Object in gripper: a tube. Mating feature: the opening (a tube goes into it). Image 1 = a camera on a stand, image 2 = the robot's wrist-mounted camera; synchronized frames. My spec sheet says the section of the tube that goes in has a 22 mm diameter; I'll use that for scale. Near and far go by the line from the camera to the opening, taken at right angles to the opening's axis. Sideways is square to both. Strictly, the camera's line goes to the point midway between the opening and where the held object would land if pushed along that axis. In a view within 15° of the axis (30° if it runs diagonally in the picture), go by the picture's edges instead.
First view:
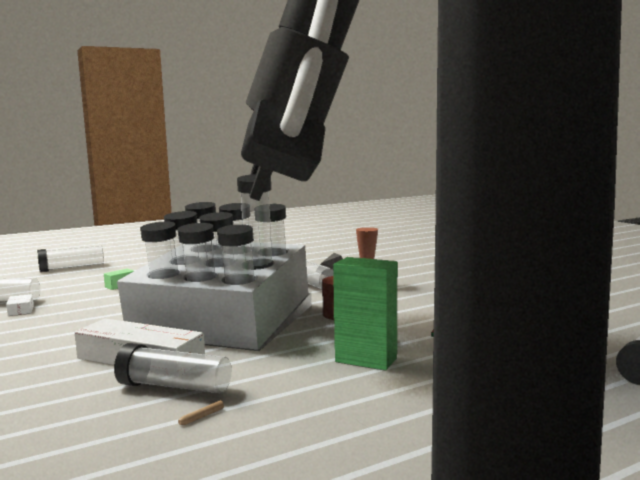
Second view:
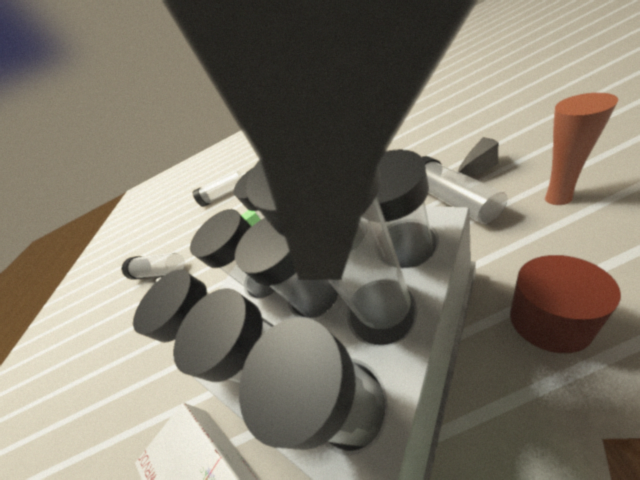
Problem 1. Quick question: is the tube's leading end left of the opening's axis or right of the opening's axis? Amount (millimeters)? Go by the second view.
Right, 2 mm
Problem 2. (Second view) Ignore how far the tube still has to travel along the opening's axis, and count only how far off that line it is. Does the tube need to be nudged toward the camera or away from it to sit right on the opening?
Toward it
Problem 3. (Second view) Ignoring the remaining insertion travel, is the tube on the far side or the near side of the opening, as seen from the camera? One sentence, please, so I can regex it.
It is on the far side.
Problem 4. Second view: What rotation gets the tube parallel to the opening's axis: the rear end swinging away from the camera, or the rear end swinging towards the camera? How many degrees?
Away, 2°
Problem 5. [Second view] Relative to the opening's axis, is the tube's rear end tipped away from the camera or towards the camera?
Towards
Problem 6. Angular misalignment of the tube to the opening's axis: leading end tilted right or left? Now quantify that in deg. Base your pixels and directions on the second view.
Left, 1°
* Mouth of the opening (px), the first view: [257, 264]
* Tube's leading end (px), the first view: [258, 261]
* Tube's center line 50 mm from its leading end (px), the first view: [255, 202]
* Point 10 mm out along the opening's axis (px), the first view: [256, 252]
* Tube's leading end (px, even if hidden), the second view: [381, 301]
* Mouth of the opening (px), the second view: [379, 310]
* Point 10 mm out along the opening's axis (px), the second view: [372, 299]
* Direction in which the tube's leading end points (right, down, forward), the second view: [0.39, 0.58, 0.72]
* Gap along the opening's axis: 1 mm
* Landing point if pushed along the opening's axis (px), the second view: [381, 302]
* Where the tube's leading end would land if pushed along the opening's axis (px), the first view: [258, 262]
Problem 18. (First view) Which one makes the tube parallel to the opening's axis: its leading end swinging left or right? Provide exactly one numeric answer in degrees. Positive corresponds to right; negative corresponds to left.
2
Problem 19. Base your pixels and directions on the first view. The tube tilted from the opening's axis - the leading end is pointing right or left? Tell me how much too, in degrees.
Left, 2°
